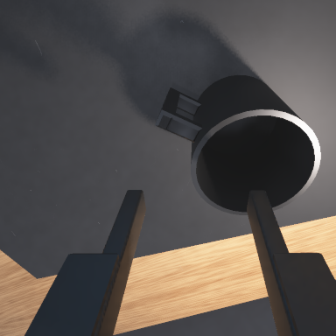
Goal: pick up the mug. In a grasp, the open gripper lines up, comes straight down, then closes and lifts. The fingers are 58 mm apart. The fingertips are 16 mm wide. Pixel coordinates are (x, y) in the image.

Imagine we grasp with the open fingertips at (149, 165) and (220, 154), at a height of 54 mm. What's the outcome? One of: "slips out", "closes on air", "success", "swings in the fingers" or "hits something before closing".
success
